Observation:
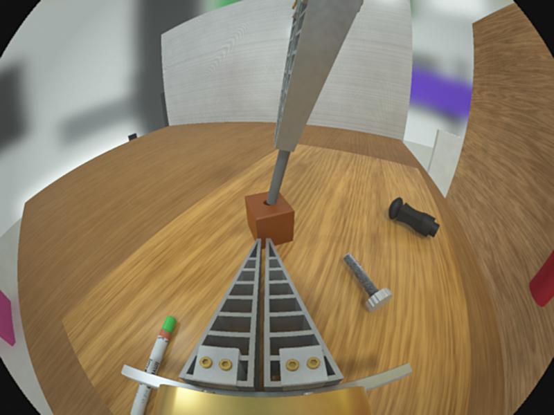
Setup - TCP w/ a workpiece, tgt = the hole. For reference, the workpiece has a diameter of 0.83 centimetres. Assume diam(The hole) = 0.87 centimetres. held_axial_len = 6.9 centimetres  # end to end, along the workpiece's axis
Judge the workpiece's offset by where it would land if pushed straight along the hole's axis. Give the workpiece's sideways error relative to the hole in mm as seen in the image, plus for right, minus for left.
+2.2 mm
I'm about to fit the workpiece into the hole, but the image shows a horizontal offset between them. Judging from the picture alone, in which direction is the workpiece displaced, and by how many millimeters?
Right, 2.2 mm.
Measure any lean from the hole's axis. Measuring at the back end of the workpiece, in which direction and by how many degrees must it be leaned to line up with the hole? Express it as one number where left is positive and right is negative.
+13°
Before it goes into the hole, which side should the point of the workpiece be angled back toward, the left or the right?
It should be angled back toward the right.
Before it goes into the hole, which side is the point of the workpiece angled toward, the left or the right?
It's angled toward the left.
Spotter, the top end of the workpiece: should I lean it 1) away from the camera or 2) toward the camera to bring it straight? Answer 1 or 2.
1
